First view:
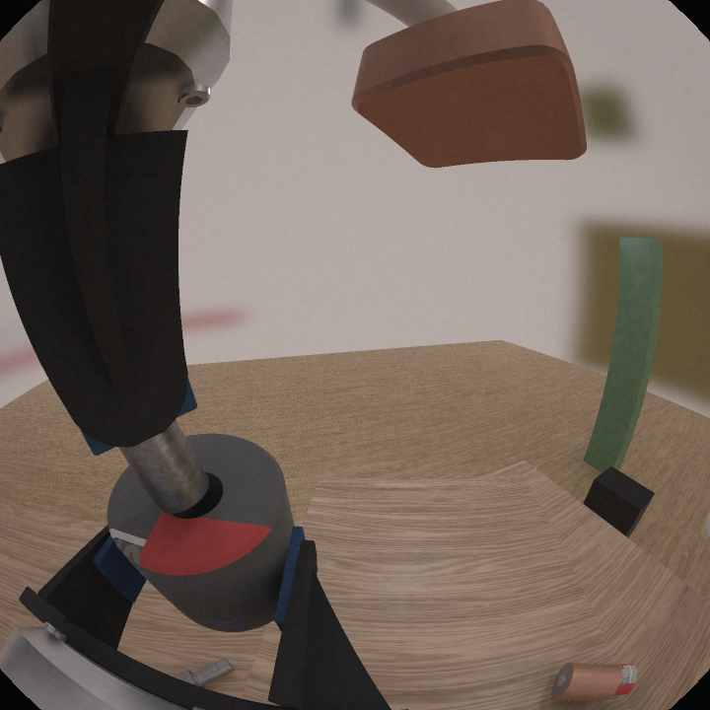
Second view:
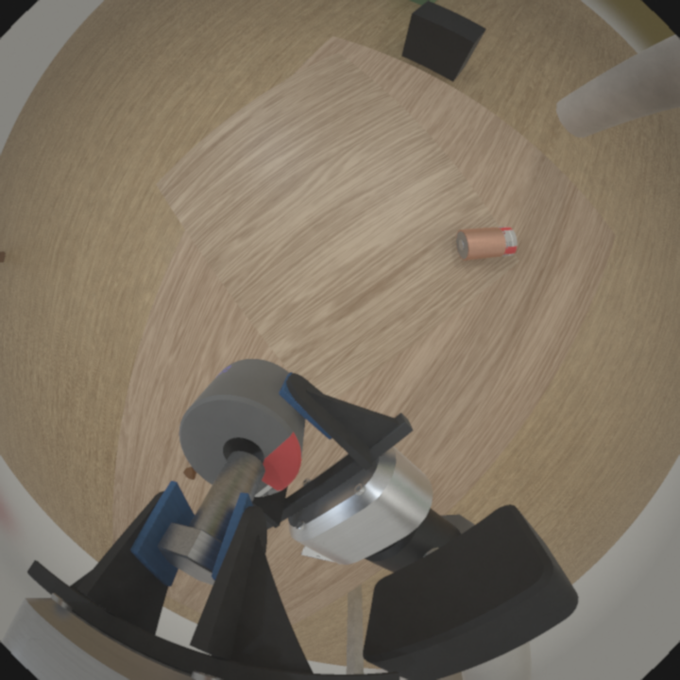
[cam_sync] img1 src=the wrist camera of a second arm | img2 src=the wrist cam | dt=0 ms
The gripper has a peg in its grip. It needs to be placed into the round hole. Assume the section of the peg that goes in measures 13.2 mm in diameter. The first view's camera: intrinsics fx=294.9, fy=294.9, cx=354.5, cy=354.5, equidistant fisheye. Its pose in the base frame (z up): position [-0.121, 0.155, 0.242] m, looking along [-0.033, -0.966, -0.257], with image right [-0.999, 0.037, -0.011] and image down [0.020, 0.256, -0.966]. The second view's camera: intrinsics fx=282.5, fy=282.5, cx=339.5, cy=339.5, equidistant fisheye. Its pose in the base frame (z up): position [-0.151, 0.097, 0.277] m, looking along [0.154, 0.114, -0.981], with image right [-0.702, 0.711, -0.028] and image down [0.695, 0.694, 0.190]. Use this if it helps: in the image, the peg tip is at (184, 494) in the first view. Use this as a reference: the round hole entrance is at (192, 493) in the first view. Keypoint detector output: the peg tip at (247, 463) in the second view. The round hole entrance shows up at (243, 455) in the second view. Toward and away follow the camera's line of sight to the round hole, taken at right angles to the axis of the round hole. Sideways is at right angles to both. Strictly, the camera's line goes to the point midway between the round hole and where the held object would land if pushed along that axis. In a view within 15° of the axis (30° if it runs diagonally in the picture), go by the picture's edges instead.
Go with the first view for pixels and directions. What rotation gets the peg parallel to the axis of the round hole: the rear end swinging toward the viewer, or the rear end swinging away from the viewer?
Toward
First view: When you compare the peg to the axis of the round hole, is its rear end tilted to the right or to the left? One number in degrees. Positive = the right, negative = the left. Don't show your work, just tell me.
-8
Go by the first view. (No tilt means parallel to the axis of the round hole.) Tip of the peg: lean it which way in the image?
Left
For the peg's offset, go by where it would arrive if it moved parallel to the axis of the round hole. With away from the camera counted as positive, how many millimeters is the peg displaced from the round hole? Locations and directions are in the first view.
-1.9 mm
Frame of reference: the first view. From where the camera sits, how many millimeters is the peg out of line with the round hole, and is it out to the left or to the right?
1.7 mm, to the left
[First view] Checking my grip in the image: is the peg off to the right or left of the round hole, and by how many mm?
Left, 1.7 mm
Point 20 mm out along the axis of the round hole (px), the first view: (162, 417)
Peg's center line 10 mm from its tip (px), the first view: (160, 456)
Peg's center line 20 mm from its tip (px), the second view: (224, 509)
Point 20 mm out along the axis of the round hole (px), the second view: (228, 495)
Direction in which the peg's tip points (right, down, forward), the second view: [0.13, -0.38, 0.92]
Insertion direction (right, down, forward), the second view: [-0.06, -0.26, 0.96]
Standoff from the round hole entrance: 2.3 mm
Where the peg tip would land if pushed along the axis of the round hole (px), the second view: (249, 459)
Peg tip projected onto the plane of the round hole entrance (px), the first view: (188, 501)
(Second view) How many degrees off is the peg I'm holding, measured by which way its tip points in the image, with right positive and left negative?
6°
